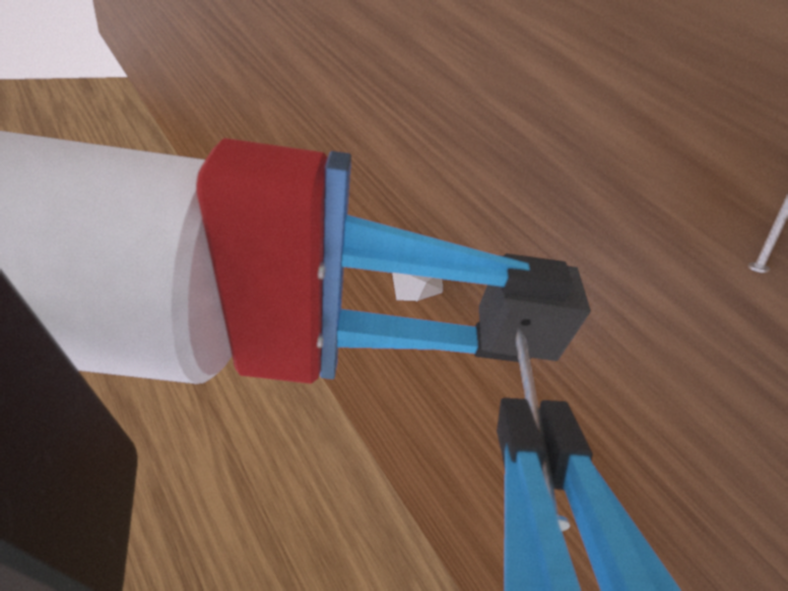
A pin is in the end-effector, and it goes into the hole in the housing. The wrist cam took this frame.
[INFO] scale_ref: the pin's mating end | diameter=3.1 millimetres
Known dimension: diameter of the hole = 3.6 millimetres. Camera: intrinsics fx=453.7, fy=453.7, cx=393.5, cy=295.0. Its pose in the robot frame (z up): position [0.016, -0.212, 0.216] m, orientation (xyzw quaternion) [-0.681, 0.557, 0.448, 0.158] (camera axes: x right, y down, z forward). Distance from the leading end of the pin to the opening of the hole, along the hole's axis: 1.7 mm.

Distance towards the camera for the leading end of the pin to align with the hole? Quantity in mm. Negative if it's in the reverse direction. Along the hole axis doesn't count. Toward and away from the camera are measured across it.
0.5
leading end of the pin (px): [518, 328]
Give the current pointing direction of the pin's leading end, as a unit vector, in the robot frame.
[0.29, 0.70, -0.65]
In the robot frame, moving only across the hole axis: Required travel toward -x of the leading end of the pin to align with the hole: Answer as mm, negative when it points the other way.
-1.0
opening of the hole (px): [525, 322]
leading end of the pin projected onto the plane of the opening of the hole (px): [518, 324]
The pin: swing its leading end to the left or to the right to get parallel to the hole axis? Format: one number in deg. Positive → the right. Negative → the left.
1.0
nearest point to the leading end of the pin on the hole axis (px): [526, 326]
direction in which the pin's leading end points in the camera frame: [0.07, -0.68, 0.73]
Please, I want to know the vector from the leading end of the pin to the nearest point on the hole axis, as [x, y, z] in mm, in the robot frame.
[1.0, -1.8, -1.4]
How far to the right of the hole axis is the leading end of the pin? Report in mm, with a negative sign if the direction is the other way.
-2.5
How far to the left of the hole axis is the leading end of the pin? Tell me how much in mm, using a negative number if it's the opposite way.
2.5
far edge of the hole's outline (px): [526, 326]
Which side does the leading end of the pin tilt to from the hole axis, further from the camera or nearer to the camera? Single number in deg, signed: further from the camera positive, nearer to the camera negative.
2.9
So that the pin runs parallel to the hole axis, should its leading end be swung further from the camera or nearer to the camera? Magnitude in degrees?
nearer, 2.9 degrees
